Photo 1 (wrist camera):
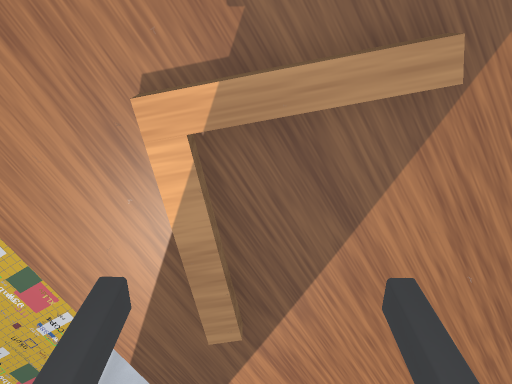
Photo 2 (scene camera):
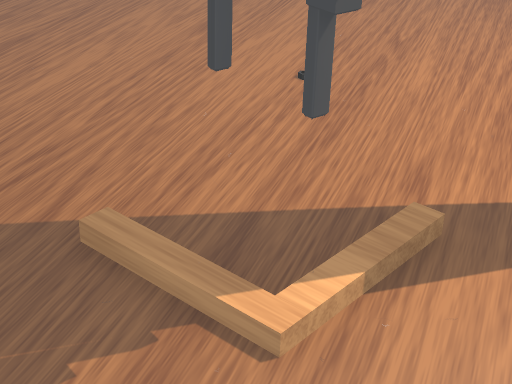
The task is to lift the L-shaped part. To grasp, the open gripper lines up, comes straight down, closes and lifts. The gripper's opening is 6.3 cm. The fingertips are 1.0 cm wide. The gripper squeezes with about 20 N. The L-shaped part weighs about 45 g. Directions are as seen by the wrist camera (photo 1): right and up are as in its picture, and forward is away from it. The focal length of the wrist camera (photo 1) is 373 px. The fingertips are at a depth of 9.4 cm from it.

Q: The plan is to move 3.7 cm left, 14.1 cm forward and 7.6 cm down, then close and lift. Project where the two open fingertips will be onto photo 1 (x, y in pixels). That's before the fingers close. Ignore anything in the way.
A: (147, 352) and (247, 352)

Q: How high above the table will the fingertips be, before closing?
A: 0.6 cm

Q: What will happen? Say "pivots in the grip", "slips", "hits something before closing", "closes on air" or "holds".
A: closes on air
